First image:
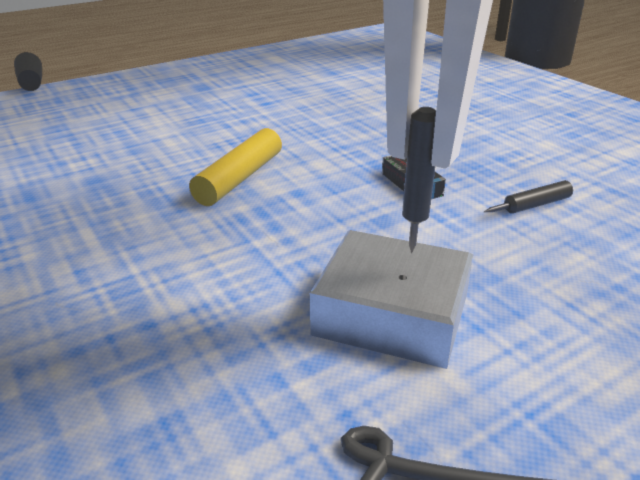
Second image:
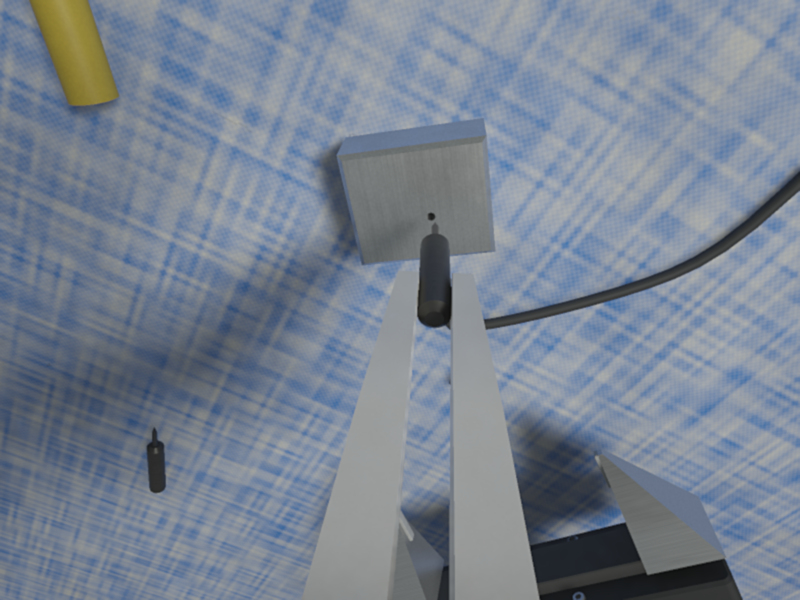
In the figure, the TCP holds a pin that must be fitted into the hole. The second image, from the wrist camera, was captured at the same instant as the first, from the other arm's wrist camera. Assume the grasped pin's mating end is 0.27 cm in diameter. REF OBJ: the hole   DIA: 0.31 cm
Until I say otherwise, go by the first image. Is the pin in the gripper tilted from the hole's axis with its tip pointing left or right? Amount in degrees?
Left, 1 deg
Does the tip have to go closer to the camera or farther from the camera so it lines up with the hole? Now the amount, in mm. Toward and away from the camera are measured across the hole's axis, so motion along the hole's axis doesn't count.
Closer, 2 mm
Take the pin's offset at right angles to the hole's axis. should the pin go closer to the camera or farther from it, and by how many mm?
closer to the camera, 2 mm
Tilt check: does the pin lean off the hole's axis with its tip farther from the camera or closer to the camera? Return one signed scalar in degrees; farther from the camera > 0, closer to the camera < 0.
2
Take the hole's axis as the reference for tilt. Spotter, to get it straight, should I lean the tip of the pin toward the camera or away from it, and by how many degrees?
Toward the camera, 2°
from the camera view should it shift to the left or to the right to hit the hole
to the left
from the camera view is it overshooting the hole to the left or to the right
to the right
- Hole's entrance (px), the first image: (402, 277)
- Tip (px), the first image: (411, 253)
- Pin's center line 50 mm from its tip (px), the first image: (426, 117)
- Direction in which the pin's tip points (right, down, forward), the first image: [0.00, 0.82, 0.58]
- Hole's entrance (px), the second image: (431, 216)
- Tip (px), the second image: (435, 222)
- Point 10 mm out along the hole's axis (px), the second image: (430, 229)
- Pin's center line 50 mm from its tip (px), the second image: (434, 313)
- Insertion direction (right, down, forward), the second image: [0.08, -0.56, 0.83]
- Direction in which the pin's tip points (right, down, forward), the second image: [0.06, -0.58, 0.81]
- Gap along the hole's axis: 9 mm
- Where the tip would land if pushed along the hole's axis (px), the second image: (435, 210)
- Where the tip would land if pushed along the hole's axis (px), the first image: (409, 275)
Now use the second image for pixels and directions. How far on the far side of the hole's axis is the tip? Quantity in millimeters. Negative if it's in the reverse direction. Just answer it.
-2
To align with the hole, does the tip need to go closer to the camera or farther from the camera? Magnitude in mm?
Farther, 2 mm
